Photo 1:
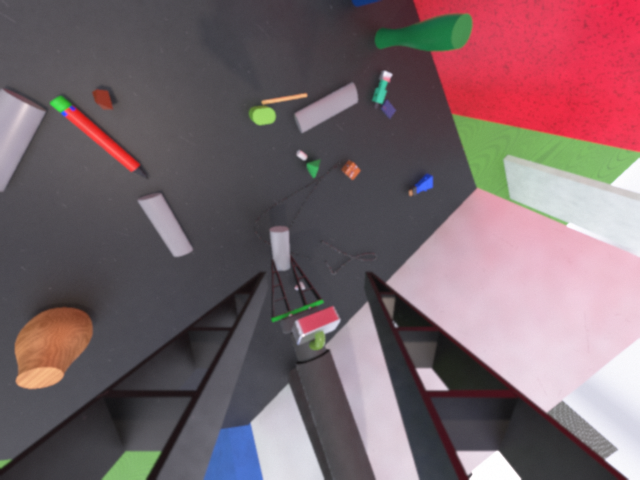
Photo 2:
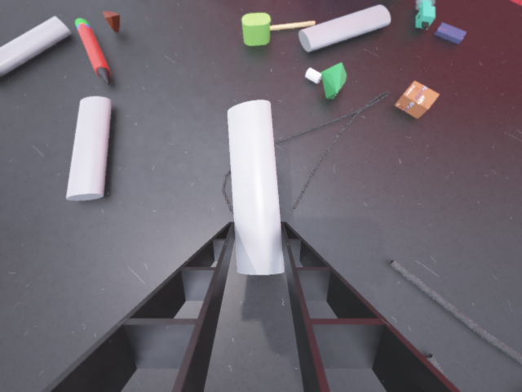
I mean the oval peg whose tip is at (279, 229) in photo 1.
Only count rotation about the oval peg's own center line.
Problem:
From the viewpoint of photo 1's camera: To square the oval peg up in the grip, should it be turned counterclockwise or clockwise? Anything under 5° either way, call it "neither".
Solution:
counterclockwise

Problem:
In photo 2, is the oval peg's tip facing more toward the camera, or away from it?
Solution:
away

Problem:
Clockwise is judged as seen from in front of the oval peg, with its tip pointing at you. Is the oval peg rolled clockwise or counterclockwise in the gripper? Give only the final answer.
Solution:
clockwise

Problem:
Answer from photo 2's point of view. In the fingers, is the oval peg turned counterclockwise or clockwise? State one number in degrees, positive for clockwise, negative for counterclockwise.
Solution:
-18.7

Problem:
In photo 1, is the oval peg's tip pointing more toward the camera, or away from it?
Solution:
toward
